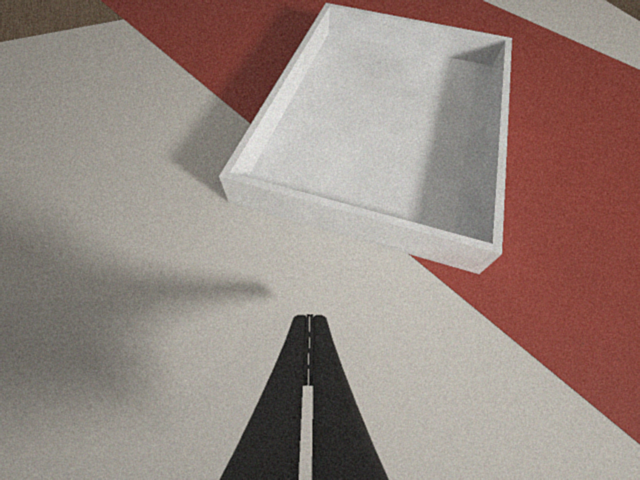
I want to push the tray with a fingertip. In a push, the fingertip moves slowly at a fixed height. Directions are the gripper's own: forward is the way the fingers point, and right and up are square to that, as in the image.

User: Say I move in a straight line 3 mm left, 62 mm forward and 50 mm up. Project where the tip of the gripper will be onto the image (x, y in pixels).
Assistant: (307, 169)

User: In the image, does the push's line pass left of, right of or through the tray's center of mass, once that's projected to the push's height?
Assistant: Left of it

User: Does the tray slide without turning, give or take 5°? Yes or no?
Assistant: No

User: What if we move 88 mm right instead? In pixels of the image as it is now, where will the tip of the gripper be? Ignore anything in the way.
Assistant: (521, 321)
